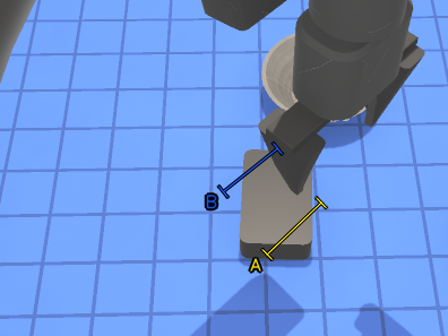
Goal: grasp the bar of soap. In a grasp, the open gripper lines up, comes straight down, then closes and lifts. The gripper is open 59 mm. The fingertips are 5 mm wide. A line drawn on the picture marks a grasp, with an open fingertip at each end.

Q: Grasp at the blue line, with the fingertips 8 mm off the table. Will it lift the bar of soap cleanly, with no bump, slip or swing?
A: No.
